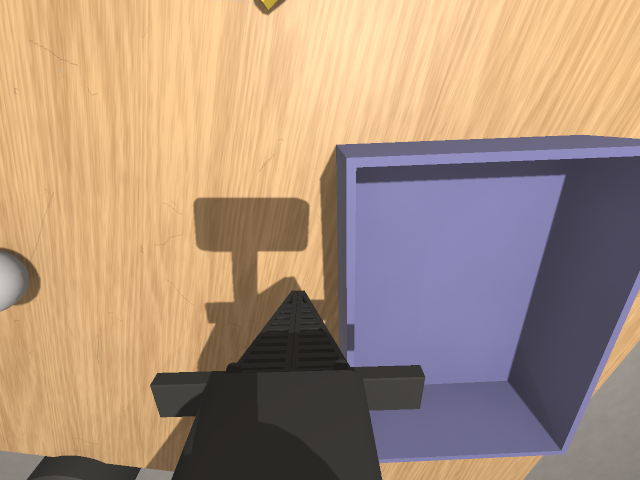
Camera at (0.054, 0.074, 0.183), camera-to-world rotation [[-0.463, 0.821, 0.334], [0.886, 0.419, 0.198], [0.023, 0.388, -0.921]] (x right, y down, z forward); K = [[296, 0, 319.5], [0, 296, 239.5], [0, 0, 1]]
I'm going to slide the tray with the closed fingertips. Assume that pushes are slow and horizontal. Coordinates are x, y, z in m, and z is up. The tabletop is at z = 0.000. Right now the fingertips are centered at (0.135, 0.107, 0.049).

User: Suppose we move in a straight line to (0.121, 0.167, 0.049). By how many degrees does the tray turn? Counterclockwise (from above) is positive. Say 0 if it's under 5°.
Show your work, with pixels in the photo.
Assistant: The push goes from (298, 293) to (405, 315).
In the photo, it goes mostly right.
The center of mass is at (451, 300). Projected to the push's height, it's at (472, 329).
The push's line passes through the center of mass.
Pushing right, through the center of mass, slides it with almost no turn.
Answer: 0

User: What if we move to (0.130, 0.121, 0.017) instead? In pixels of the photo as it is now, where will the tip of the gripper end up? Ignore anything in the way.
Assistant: (323, 268)

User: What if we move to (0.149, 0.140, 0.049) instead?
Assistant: (339, 334)

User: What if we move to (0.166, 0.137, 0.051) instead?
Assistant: (321, 356)

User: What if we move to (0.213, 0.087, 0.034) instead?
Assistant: (219, 359)
